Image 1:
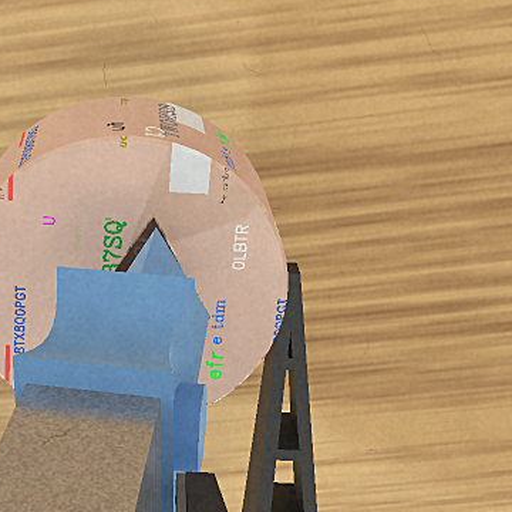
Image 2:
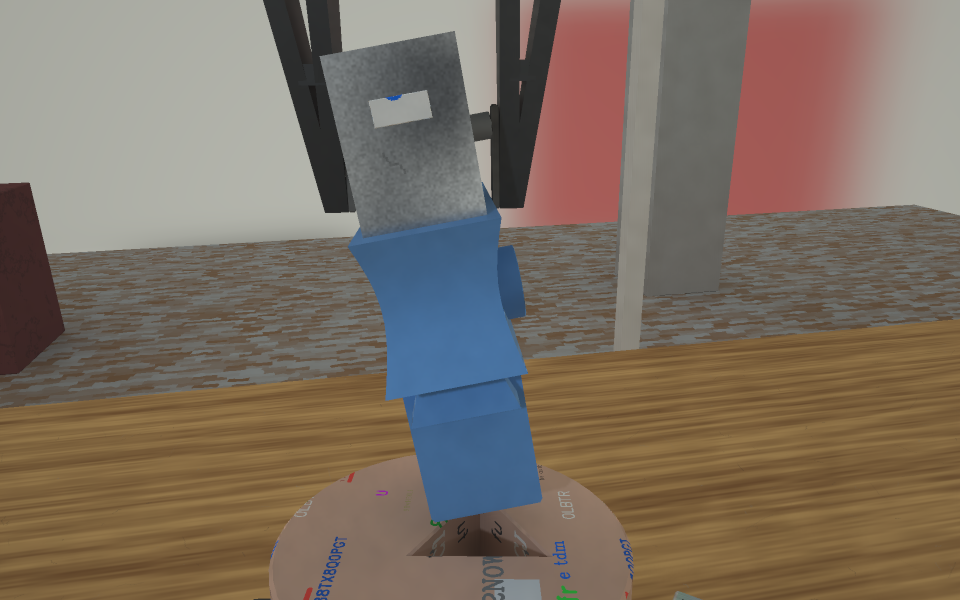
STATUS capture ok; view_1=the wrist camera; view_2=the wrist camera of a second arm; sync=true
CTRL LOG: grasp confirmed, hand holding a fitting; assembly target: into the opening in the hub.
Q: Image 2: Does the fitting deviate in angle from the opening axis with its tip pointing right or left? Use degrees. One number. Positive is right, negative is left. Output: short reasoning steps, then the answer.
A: Tip at (485, 494)
50 mm back along its center line: (434, 244)
If it were straight, that would be at (487, 238)
The difference has a component of 52.5 px left
At about 5.85 px/mm, that's 52.5 / 5.85 = 9.0 mm
Its rear end leans asin(9.0 / 50) = 10° that way, so its tip points right
So: 10

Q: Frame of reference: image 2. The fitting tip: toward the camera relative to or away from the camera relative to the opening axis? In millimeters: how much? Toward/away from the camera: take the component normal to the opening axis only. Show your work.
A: Image 2: tip at (485, 494), opening at (479, 530)
Image 1: tip at (156, 280), opening at (149, 282)
Let g be the gap along the axis, d the offset away from image 2's camera, and s the offset to the right in image 2
s ≈ 1.1 mm
In image 2 it looks 6.5 mm out along the axis: 0.82 g + 0.58 d = 6.5
In image 1 it looks -0.3 mm out along the axis: 0.49 g - 0.86 d + 0.09 s = -0.3
Solving: g = 5.4 mm, d = 3.5 mm
So: 3.5 mm away

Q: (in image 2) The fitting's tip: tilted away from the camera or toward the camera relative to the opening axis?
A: away

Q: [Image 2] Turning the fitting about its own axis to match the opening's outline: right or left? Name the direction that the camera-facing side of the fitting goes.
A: left
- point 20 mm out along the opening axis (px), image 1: (151, 338)
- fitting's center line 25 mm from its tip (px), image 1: (134, 356)
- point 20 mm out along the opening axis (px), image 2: (479, 435)
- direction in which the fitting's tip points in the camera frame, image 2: [0.18, 0.94, 0.30]
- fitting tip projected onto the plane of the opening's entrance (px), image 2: (485, 519)
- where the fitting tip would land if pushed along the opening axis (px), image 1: (156, 266)
